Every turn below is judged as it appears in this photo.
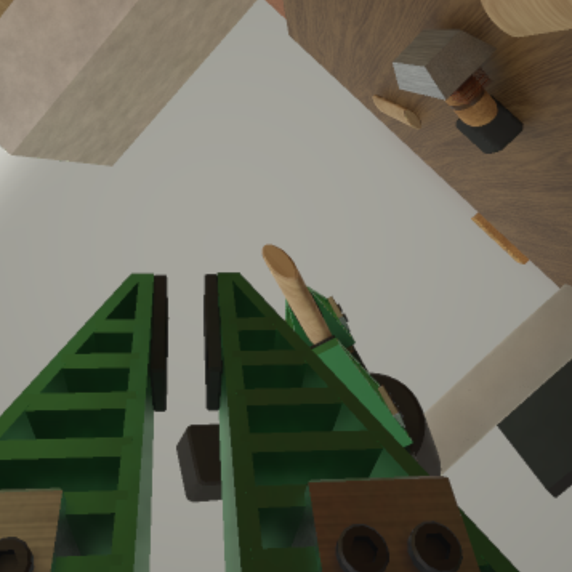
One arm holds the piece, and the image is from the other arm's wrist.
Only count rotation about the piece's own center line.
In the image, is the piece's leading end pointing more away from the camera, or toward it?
toward
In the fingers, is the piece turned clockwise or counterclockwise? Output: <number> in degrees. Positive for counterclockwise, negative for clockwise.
10.8
